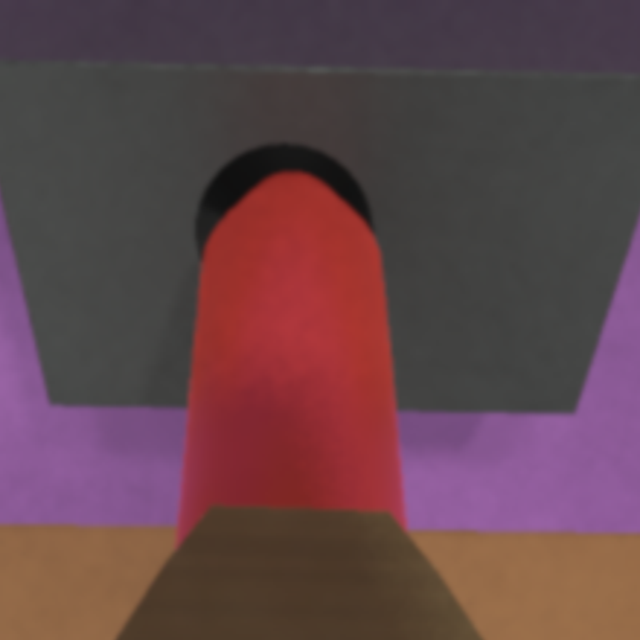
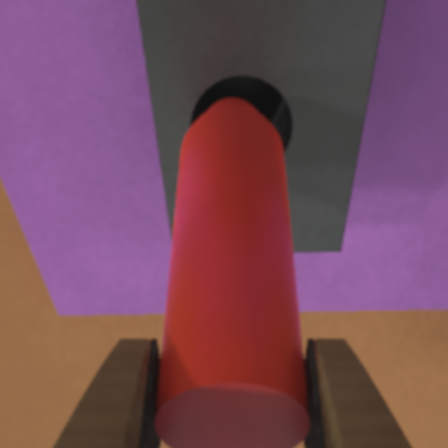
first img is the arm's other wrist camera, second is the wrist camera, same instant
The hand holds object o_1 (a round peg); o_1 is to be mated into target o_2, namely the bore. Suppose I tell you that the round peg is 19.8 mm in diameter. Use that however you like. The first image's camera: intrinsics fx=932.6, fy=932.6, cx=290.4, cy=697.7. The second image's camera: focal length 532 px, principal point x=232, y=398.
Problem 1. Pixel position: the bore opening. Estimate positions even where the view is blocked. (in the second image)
x=241, y=130
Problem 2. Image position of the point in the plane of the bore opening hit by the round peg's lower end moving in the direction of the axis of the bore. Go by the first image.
x=291, y=221
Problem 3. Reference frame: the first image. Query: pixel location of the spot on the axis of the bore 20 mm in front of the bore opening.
x=283, y=338
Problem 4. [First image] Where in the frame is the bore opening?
x=284, y=237
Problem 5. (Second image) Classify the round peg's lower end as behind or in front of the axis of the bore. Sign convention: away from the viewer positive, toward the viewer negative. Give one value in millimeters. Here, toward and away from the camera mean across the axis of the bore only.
-0.8
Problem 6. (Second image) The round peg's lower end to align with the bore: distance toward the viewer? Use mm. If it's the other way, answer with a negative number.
-0.8
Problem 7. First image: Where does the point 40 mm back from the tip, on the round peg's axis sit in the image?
x=292, y=452
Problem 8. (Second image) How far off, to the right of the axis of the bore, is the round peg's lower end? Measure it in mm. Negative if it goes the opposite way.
-1.9
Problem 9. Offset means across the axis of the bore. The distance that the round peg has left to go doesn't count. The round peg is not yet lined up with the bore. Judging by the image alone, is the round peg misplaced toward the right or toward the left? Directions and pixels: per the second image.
Toward the left
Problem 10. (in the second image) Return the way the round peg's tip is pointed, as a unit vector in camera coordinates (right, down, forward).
[0.00, -0.82, 0.57]
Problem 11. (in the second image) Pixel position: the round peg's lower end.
x=232, y=126
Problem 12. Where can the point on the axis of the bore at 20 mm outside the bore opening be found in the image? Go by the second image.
x=242, y=188
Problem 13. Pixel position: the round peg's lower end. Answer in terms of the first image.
x=291, y=222
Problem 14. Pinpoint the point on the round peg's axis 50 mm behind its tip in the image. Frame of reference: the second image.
x=232, y=301
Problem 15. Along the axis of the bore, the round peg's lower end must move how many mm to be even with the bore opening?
0.2 mm
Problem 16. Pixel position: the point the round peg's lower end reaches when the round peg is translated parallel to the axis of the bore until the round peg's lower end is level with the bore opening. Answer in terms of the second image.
x=232, y=126
